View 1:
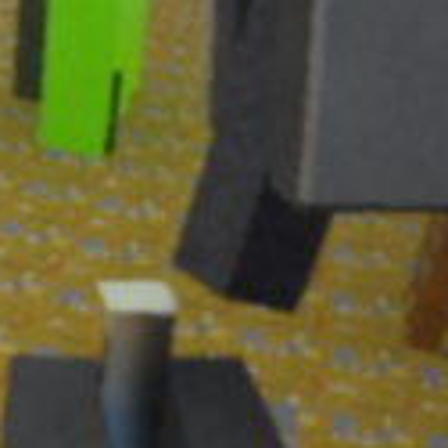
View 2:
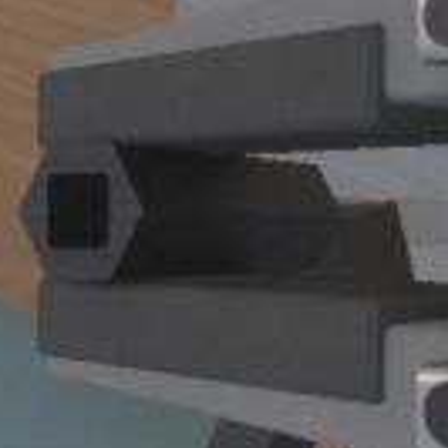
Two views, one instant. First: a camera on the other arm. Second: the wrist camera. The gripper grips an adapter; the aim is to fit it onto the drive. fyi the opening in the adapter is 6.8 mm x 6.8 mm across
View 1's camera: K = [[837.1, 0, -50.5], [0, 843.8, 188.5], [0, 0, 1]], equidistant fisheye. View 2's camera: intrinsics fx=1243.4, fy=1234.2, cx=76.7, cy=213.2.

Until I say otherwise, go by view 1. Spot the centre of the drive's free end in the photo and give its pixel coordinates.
(137, 296)

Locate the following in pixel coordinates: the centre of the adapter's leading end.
(239, 281)

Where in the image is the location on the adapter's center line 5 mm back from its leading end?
(257, 230)

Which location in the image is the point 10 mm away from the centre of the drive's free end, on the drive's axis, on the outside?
(150, 186)

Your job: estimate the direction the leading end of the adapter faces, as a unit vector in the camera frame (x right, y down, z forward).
[-0.23, 0.93, 0.28]

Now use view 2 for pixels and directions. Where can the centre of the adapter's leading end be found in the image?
(289, 217)

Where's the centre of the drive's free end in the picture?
(234, 223)

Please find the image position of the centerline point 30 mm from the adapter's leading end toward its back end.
(138, 212)

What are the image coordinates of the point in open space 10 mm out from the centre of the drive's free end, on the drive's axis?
(175, 223)

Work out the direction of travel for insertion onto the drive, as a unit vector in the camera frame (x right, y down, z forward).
[0.75, 0.00, 0.66]

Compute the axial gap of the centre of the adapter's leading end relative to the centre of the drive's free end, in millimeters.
1.4 mm

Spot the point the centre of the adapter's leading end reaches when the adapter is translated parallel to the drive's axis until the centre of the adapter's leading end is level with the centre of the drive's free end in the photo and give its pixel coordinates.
(297, 217)

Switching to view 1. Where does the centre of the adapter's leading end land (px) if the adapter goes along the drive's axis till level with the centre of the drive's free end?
(236, 296)

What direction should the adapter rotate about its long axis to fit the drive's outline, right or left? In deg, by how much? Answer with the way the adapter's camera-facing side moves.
Right, 3°

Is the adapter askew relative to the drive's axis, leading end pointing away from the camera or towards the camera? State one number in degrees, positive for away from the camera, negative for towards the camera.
-4

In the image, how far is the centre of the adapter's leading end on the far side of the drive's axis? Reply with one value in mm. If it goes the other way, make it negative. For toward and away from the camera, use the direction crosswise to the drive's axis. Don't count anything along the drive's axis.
3.4

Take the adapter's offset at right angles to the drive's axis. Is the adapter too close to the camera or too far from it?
Too far

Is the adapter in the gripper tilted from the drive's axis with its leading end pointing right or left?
Left

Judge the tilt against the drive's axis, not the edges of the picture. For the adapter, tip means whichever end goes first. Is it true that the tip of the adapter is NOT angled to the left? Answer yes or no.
no
